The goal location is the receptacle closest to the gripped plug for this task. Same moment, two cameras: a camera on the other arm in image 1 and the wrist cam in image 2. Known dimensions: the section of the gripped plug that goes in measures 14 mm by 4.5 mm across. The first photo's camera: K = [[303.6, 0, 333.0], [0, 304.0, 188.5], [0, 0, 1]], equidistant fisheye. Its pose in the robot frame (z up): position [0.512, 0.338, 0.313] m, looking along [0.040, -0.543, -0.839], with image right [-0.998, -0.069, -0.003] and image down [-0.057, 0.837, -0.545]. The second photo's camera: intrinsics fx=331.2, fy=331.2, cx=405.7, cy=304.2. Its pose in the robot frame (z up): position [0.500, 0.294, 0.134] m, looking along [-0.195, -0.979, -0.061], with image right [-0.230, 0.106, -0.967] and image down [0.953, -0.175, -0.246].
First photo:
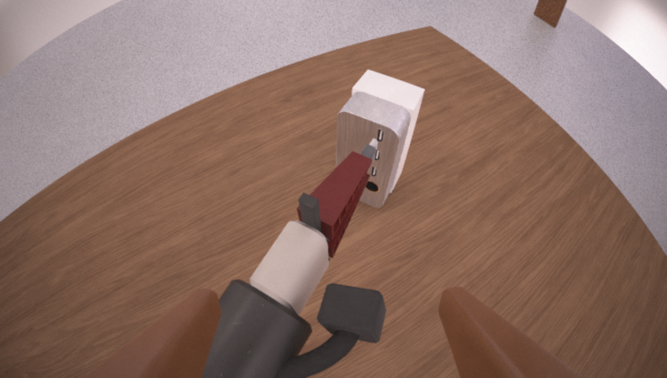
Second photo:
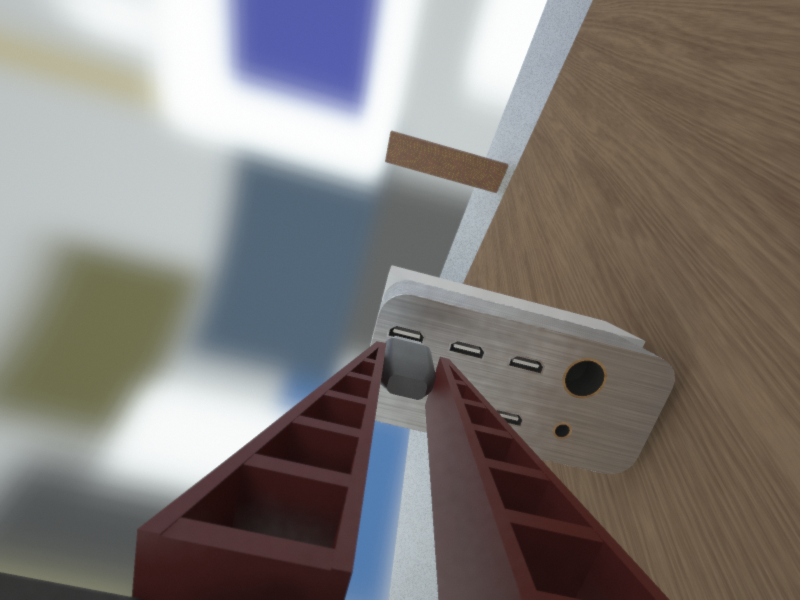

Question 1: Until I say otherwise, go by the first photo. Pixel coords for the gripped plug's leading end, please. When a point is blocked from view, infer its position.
(374, 144)
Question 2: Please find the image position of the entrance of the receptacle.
(380, 135)
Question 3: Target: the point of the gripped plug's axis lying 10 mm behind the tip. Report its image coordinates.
(370, 152)
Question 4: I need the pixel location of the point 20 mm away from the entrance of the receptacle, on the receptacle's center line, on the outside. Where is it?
(370, 151)
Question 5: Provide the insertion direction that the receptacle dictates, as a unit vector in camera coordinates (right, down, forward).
[0.48, -0.74, 0.48]
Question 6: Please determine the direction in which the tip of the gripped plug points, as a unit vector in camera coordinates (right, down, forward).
[0.48, -0.74, 0.48]
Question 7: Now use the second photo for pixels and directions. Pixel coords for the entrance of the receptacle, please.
(406, 334)
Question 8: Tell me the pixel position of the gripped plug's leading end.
(406, 344)
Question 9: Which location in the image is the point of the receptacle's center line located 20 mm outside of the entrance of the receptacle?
(406, 352)
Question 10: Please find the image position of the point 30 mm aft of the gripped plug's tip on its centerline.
(406, 380)
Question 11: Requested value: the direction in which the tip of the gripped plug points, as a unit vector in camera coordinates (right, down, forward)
[0.00, -0.24, 0.97]
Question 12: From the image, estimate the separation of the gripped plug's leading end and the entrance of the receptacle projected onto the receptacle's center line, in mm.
11.6 mm
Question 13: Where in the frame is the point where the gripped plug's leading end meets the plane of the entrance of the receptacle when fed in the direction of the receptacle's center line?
(406, 334)
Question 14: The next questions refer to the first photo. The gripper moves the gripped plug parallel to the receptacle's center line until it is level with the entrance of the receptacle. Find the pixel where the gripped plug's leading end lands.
(380, 135)
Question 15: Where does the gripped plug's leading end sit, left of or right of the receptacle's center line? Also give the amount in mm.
0.0 mm
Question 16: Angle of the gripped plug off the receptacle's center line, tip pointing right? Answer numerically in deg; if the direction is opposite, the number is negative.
0
